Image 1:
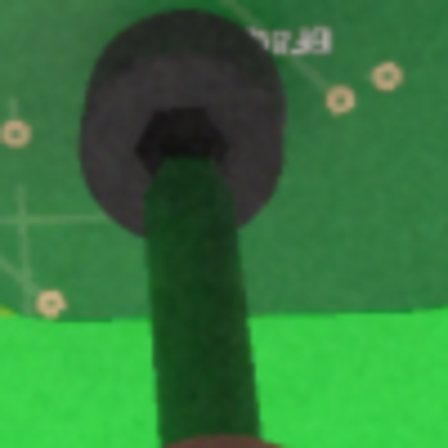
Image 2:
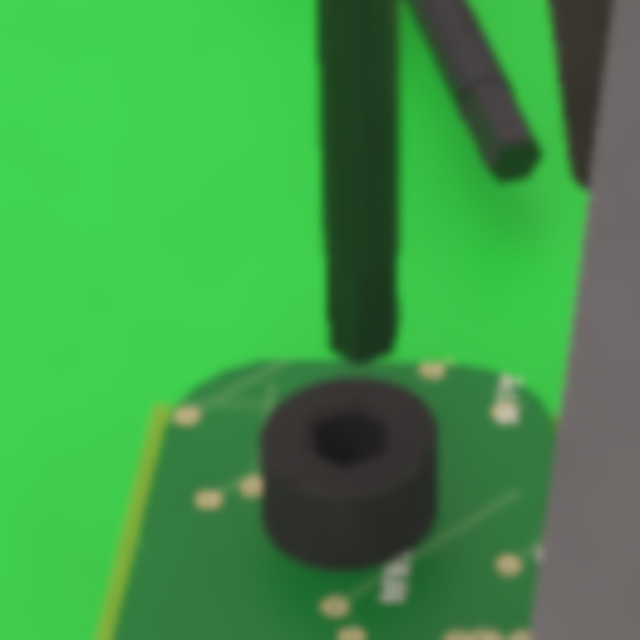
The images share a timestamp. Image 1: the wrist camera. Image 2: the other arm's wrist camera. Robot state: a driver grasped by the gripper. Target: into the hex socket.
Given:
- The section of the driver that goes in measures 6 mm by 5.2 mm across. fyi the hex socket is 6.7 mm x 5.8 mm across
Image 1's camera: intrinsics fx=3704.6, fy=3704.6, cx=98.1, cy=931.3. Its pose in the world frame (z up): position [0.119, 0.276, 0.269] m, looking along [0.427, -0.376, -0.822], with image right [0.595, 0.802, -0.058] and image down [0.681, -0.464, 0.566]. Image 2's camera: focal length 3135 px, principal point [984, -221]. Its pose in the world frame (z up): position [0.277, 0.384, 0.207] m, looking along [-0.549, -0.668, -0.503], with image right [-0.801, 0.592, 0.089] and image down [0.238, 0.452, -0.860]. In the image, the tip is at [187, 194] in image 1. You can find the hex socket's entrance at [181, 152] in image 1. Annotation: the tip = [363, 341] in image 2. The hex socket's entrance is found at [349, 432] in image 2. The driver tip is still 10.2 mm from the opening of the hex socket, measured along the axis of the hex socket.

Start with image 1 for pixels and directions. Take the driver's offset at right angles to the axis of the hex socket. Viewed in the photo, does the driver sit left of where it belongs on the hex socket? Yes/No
No

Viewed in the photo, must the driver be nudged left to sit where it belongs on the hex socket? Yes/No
Yes

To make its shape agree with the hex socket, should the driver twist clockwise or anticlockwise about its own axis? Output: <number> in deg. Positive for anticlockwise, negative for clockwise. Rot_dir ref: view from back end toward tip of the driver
2

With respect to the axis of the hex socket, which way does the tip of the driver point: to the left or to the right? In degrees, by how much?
Left, 4°

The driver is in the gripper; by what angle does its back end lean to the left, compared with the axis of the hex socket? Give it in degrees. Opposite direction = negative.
-4

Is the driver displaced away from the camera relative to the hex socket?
No

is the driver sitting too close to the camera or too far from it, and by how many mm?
too close to the camera, 1.5 mm

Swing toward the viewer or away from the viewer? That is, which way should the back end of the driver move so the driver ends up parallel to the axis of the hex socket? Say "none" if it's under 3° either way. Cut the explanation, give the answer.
none

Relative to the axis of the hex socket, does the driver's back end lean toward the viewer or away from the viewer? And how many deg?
Toward, 1°
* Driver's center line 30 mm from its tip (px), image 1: [206, 395]
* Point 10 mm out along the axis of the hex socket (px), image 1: [175, 212]
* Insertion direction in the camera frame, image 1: [0.06, -0.57, 0.82]
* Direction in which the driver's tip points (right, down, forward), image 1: [-0.02, -0.56, 0.83]
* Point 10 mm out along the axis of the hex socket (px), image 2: [347, 335]
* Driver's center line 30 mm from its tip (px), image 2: [358, 42]
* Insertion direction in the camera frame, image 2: [-0.09, 0.86, 0.50]
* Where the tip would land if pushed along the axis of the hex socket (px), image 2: [365, 440]
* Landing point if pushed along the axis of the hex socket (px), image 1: [193, 133]

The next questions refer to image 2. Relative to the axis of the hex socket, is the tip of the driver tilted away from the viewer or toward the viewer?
Away

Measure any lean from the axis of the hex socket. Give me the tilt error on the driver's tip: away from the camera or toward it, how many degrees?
Away from the camera, 4°
